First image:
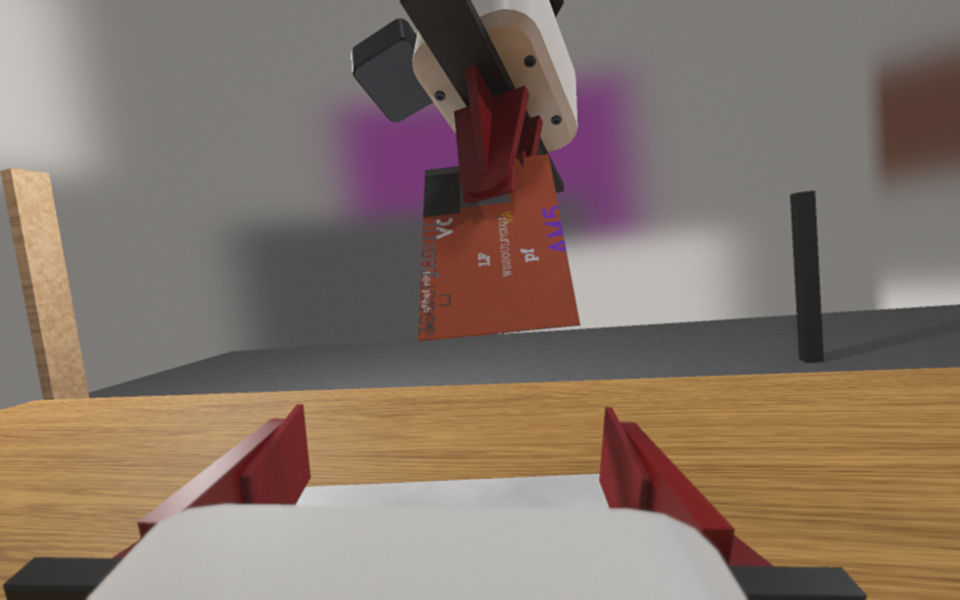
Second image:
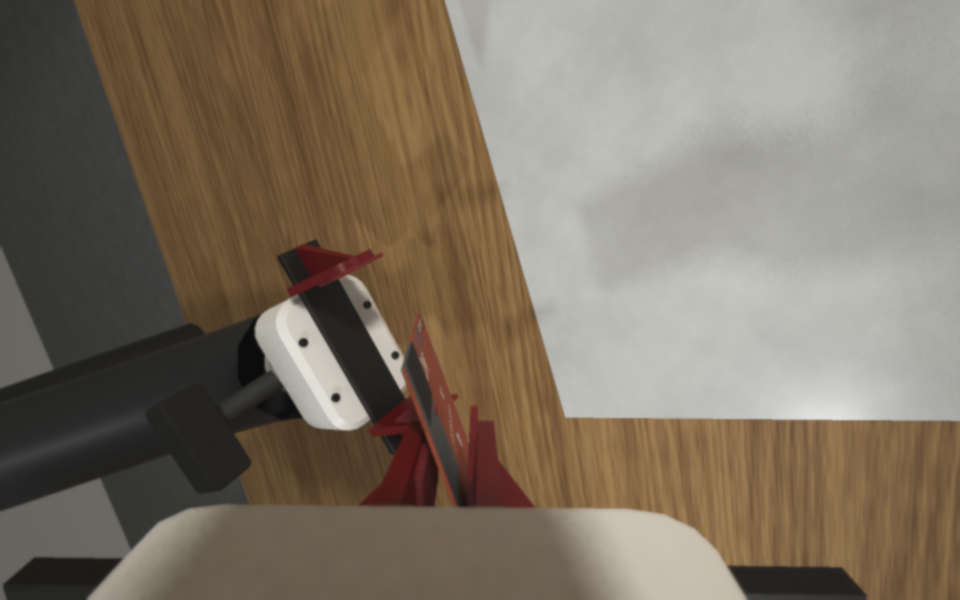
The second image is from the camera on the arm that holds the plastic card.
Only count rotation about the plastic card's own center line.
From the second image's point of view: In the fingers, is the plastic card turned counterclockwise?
yes
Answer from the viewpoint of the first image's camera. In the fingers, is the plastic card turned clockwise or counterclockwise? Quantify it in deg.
clockwise, 20 deg
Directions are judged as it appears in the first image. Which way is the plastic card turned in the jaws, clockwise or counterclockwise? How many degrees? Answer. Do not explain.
clockwise, 20 deg
